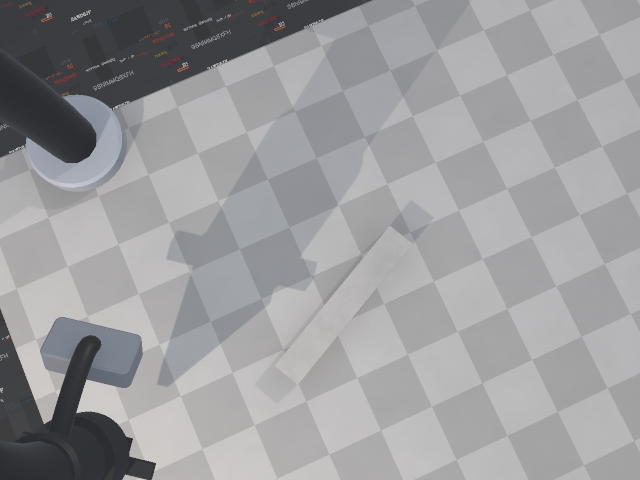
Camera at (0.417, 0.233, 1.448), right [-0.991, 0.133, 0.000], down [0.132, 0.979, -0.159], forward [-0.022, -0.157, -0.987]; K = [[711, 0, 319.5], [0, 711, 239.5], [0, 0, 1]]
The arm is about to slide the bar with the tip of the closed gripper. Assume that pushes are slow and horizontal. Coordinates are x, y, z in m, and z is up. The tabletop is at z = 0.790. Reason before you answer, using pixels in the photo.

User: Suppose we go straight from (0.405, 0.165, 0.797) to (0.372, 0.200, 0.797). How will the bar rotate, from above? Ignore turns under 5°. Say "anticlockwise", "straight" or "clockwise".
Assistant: Center of mass: (344, 304)
Path: (322, 277) to (363, 311)
Looking along the push, its line passes 0.006 m left of the center of mass.
Pushing on the left turns it clockwise.
Answer: clockwise
